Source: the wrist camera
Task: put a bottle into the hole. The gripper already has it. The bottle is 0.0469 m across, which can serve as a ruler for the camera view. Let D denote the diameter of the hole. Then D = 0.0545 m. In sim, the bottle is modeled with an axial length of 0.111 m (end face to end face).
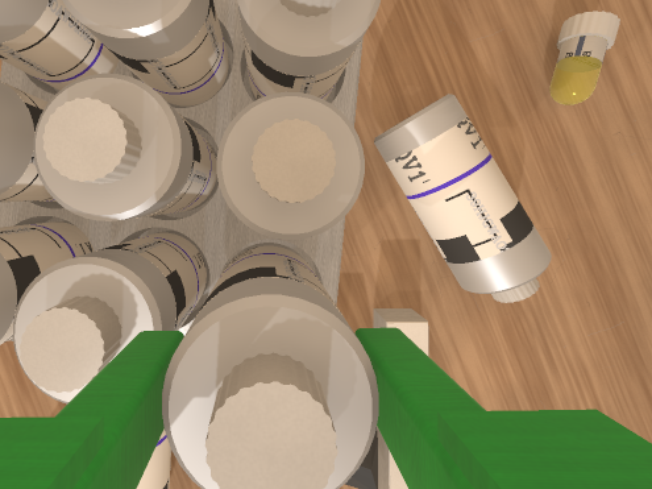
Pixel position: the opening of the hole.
[270, 292]
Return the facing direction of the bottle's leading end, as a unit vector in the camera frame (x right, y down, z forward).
[0.00, 0.01, 1.00]
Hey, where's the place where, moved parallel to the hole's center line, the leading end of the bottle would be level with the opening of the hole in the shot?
[268, 285]
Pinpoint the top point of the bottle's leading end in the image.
[268, 246]
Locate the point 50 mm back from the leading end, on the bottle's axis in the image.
[268, 326]
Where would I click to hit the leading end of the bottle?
[268, 290]
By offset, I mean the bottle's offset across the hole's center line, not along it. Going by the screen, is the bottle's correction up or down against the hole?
The correction is down on the screen.
